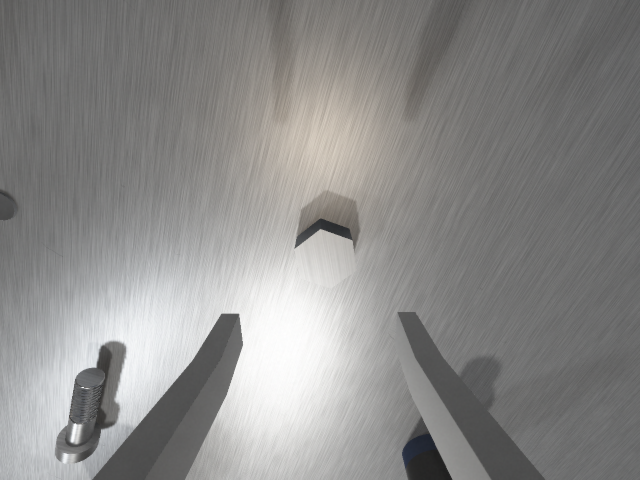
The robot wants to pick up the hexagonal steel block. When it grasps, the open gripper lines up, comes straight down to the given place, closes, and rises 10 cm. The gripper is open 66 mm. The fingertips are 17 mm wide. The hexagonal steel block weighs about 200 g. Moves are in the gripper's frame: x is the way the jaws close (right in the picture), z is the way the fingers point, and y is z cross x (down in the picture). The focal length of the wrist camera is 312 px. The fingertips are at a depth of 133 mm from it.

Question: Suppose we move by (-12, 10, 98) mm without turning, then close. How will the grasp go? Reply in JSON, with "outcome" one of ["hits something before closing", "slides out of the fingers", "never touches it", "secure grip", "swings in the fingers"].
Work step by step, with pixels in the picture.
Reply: Open fingertips: (257, 254) and (348, 253)
Their height above the table: -5 mm
Way in: a finger hits the hexagonal steel block at (351, 258).
Answer: {"outcome": "hits something before closing"}
